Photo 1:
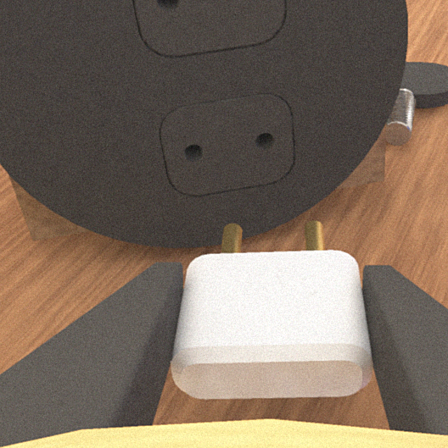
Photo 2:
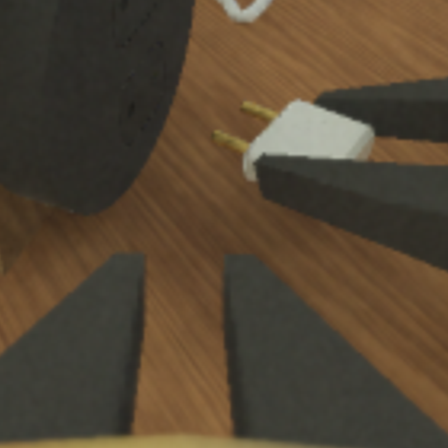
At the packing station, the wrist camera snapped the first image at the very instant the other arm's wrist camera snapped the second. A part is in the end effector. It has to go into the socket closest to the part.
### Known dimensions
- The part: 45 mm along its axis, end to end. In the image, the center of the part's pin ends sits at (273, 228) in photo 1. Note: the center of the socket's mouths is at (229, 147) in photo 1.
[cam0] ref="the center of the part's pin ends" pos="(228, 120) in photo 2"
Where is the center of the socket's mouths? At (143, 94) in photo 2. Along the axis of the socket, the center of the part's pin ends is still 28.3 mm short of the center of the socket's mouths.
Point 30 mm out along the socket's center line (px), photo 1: (247, 212)
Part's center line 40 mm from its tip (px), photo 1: (271, 358)
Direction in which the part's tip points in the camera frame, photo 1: [0.02, -0.58, 0.82]
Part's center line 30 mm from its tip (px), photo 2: (308, 152)
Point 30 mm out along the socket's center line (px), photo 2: (227, 115)
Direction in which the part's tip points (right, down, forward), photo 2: [-0.82, -0.38, 0.42]
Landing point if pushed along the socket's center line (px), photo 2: (150, 100)
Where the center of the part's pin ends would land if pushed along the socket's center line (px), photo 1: (253, 165)
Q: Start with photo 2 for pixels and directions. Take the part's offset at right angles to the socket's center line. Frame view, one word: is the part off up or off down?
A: down
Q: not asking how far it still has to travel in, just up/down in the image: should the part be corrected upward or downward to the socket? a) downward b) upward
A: b
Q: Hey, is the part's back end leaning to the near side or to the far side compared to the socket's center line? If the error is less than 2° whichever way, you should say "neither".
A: Near side
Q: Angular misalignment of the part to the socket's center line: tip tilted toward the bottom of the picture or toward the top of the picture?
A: Up
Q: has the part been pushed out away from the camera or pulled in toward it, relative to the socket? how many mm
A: pushed out away from the camera, 9 mm
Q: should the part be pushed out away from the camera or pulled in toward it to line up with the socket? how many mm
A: pulled in toward the camera, 9 mm
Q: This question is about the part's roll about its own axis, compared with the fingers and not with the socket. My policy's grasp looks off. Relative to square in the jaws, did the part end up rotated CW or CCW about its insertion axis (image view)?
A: CCW
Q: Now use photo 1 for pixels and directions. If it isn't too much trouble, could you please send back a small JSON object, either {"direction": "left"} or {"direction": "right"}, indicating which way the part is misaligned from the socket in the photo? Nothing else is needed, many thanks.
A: {"direction": "right"}
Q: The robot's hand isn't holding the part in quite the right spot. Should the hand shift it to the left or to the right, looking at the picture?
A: It should shift it to the left.
